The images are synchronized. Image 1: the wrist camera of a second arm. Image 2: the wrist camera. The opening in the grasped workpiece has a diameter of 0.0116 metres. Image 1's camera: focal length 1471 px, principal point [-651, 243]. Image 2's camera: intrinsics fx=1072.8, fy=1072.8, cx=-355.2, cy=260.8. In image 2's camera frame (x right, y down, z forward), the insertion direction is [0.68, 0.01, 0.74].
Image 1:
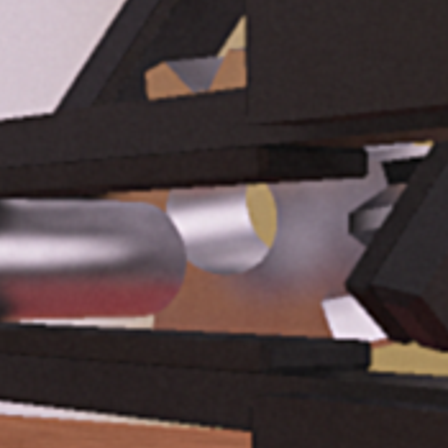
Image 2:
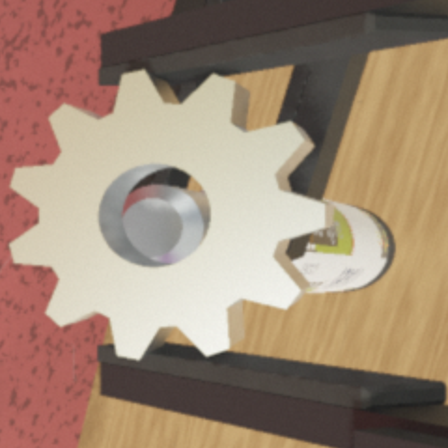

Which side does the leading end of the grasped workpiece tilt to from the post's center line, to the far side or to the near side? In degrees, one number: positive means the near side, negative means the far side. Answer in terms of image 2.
-7
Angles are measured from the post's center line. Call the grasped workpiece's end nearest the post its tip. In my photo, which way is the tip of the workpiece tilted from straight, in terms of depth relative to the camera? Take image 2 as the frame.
Away from the camera
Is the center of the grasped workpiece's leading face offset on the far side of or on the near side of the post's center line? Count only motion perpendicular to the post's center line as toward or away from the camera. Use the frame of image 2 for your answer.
Near side
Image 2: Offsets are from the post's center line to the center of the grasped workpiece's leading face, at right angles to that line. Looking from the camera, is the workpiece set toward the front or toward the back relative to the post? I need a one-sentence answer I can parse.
It is set toward the front.
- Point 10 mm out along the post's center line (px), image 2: [123, 225]
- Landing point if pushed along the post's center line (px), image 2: [190, 217]
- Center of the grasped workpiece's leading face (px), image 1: [219, 216]
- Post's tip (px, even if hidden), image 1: [148, 259]
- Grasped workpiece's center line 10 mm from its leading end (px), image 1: [288, 205]
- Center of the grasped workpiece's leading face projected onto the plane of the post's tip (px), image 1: [169, 215]
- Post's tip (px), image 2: [150, 228]
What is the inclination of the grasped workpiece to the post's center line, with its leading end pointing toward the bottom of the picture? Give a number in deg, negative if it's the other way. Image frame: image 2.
-2
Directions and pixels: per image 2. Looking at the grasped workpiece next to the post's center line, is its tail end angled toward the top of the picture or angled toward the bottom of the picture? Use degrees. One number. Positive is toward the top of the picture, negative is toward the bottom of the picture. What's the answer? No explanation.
-2
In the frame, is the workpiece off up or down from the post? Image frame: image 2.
up
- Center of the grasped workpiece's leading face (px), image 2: [173, 215]
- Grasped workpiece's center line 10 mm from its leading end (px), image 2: [156, 215]
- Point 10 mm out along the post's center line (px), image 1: [222, 259]
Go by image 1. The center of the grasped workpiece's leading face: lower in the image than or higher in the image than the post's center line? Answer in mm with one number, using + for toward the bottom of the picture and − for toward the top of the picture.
-4
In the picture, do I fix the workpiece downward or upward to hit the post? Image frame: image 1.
Fix it downward in the picture.
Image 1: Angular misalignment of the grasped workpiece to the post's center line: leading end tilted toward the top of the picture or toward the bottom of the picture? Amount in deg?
7° down
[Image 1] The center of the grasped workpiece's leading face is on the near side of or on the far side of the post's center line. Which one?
Near side
